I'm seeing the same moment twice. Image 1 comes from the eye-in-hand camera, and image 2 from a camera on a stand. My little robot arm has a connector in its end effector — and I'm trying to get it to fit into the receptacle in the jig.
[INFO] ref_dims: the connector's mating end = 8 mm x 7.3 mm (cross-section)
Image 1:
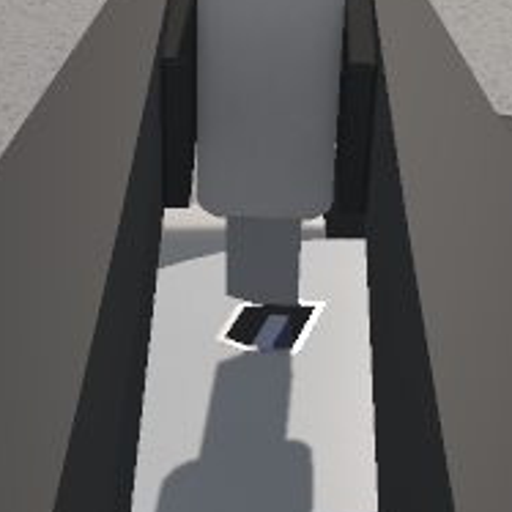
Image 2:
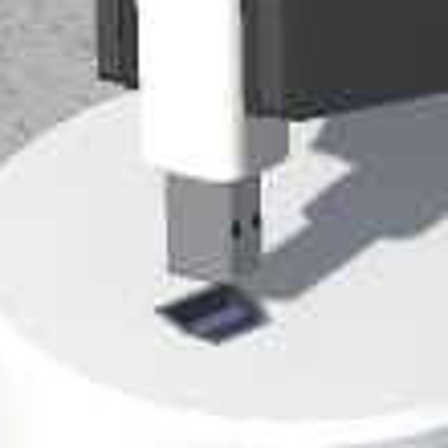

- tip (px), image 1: (262, 279)
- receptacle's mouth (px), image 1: (269, 324)
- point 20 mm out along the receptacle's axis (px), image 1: (243, 151)
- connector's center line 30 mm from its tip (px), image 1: (270, 25)
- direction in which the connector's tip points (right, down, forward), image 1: [-0.02, 0.85, 0.53]
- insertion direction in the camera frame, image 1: [0.13, 0.92, 0.37]
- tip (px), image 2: (218, 269)
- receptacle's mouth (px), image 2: (217, 313)
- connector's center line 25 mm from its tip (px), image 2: (213, 42)
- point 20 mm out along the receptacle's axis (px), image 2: (217, 153)
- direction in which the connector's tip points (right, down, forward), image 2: [0.00, 0.95, 0.33]
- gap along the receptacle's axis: 5.5 mm
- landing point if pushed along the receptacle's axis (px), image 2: (218, 313)
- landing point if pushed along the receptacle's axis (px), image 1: (268, 325)

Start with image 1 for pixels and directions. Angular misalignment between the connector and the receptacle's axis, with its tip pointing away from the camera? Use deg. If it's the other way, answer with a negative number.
11

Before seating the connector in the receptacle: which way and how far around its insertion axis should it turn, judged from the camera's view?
clockwise 18°

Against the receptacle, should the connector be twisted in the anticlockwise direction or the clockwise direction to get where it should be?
clockwise

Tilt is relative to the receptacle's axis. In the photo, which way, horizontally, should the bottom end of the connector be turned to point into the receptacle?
Right

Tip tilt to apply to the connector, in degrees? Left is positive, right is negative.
-8°

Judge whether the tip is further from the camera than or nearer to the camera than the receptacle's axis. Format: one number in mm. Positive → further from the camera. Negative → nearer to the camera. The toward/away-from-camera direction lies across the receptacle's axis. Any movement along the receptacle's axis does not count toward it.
-0.2

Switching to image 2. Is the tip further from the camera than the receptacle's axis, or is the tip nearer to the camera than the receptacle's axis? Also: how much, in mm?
further, 0.1 mm
